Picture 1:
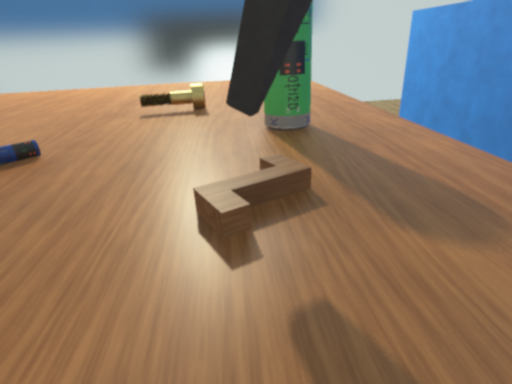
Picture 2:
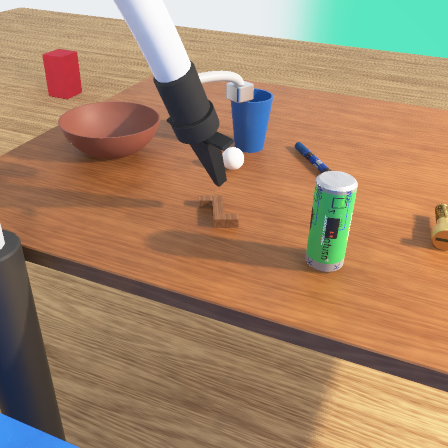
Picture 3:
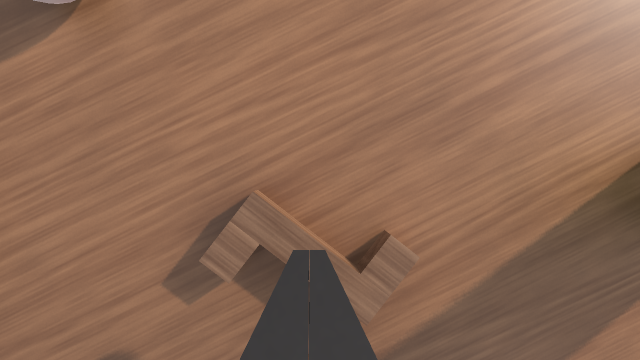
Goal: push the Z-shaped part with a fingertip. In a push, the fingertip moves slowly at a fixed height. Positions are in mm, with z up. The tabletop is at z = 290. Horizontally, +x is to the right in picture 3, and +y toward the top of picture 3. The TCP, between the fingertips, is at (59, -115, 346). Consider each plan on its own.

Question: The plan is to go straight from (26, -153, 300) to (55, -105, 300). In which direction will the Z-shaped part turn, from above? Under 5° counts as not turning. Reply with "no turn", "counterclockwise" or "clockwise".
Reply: clockwise

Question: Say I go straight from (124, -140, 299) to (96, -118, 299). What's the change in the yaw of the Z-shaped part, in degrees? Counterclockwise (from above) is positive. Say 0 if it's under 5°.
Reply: 12

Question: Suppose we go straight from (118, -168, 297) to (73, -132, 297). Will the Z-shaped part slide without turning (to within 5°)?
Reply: Yes

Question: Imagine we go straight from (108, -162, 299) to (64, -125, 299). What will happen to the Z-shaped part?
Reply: It slides along with almost no turn.

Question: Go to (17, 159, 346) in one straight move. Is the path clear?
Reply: Yes.

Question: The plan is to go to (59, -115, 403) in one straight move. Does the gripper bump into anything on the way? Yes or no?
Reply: No
